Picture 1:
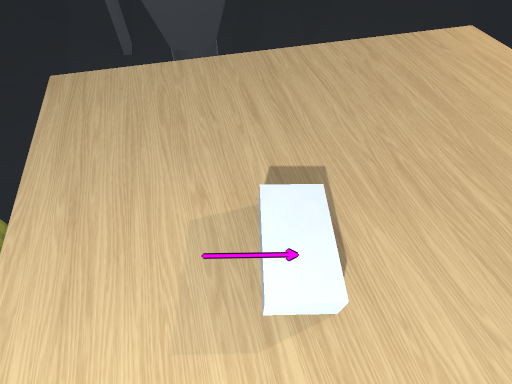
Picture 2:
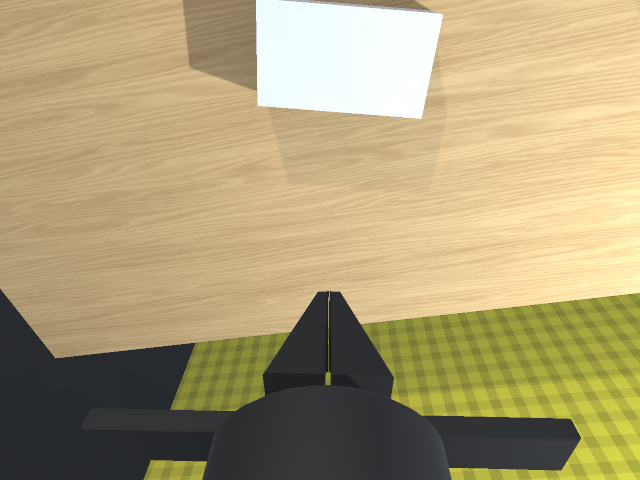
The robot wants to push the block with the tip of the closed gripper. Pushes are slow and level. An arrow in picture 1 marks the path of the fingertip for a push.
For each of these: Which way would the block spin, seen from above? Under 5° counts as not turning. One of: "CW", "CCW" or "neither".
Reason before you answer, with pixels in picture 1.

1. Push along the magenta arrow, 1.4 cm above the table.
Center of mass: (295, 244)
Path: (203, 256) to (296, 254)
Looking along the push, its line passes 0.9 cm right of the center of mass.
Pushing on the right turns it counterclockwise.
Answer: CCW
